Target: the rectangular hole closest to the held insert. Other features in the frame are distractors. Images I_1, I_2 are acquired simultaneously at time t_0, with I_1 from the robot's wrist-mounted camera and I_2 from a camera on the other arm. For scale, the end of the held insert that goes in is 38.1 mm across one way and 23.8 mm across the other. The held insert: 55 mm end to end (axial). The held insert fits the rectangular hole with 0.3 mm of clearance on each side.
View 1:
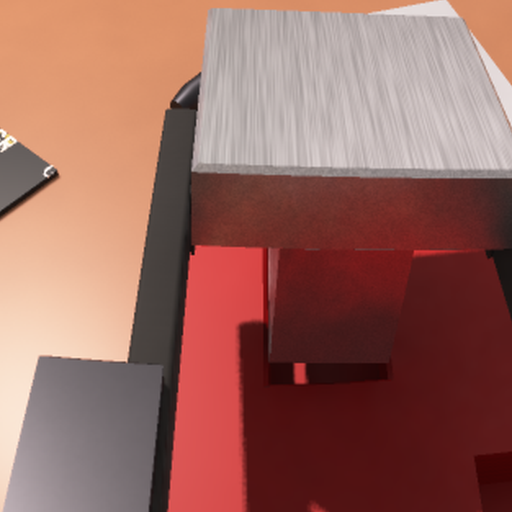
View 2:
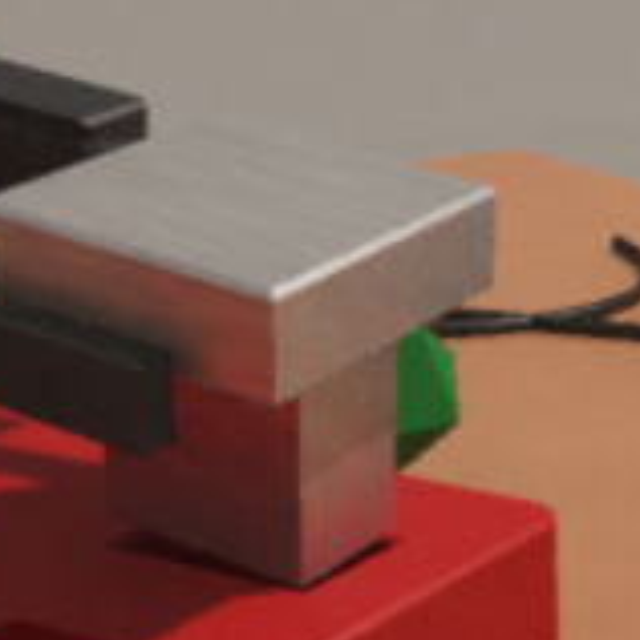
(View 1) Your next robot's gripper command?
Tilt the held insert's upper end 5 degrees left and 7 degrees towards the camera, pivoting on its lower end. Then push it straight in.
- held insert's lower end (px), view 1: [324, 295]
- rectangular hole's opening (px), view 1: [323, 304]
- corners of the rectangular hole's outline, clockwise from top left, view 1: [266, 240], [371, 235], [388, 376], [268, 382]
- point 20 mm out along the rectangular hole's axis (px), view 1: [324, 246]
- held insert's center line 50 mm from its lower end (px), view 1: [349, 100]
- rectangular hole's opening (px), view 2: [253, 541]
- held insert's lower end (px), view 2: [251, 520]
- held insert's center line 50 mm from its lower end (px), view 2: [243, 222]
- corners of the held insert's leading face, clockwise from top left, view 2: [107, 515], [206, 460], [394, 526], [302, 587]
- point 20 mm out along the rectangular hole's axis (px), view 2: [244, 422]
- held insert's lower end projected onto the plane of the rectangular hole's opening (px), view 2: [253, 541]
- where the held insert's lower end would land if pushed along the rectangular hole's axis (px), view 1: [323, 304]

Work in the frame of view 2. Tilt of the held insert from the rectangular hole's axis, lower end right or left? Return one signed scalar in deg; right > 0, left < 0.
-2

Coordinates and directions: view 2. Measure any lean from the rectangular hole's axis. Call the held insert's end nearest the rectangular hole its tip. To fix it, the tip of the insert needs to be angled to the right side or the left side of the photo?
It needs to be angled to the right side.

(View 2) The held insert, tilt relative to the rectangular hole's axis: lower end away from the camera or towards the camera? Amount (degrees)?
away, 9 degrees

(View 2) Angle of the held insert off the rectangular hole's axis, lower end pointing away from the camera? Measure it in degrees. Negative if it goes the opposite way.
9
